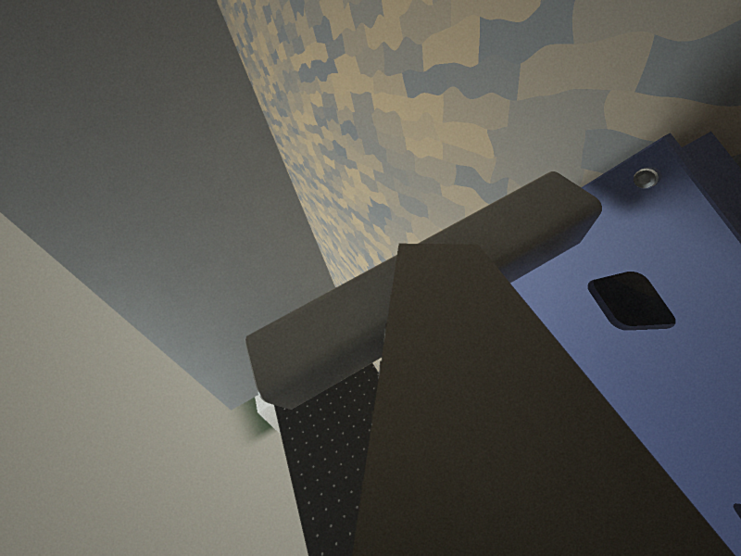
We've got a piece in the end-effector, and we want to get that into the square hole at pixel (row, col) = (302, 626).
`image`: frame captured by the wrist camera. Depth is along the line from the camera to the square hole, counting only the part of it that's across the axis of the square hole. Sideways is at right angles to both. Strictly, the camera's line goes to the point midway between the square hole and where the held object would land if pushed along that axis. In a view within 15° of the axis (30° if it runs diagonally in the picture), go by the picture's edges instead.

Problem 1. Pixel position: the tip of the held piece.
[564, 208]

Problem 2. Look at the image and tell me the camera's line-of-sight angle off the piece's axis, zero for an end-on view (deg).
49°

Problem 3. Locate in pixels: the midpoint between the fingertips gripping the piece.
[427, 283]

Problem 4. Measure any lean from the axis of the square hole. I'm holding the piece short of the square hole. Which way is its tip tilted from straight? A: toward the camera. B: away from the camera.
A

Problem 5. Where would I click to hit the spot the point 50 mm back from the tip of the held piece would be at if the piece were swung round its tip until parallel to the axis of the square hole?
[382, 307]

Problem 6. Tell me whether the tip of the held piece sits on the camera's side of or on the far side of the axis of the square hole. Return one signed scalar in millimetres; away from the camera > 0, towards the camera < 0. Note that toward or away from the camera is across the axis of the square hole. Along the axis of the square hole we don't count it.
-16

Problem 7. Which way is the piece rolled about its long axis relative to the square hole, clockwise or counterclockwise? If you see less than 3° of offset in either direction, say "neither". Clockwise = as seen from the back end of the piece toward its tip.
counterclockwise

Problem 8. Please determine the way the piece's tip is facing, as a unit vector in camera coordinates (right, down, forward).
[0.87, -0.48, 0.09]

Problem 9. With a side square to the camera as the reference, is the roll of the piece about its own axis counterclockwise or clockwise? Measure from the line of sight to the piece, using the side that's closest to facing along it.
counterclockwise

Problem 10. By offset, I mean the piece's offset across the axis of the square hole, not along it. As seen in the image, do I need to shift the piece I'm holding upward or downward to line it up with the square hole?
downward

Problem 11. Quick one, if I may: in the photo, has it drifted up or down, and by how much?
Up, 26 mm

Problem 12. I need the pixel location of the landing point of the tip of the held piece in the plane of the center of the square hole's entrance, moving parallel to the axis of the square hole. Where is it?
[594, 192]

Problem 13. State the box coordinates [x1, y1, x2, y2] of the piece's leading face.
[531, 166, 608, 248]

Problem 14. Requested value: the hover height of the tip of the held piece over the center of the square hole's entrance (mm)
10 mm
